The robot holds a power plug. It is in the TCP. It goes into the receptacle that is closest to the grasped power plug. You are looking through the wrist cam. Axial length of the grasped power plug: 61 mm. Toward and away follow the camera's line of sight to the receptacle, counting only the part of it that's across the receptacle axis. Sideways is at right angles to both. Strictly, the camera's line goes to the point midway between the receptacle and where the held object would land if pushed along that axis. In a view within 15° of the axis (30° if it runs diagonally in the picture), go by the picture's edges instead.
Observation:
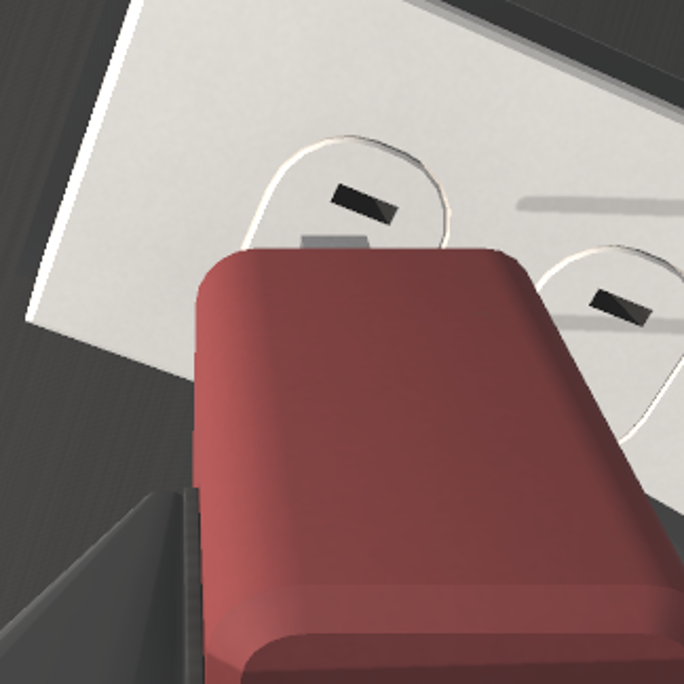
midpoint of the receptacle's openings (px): (338,259)
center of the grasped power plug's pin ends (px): (327,300)
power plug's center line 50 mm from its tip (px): (408,662)
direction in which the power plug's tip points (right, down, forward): [0.00, -0.62, 0.79]
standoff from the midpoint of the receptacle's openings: 9.8 mm
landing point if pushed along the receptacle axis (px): (316,268)
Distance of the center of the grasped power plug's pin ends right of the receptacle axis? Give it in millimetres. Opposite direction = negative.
-2.5
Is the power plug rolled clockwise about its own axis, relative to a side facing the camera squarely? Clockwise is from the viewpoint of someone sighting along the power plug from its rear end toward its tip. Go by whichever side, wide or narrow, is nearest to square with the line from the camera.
yes
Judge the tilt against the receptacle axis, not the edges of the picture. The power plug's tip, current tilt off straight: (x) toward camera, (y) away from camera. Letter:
x
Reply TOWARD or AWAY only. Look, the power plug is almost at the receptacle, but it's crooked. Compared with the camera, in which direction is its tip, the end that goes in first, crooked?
TOWARD
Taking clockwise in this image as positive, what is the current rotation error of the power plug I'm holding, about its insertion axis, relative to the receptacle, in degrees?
-21°
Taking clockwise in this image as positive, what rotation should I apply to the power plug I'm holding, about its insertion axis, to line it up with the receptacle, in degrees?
+21°
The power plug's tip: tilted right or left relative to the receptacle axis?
right
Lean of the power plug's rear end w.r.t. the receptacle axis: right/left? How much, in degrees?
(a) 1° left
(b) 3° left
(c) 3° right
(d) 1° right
b
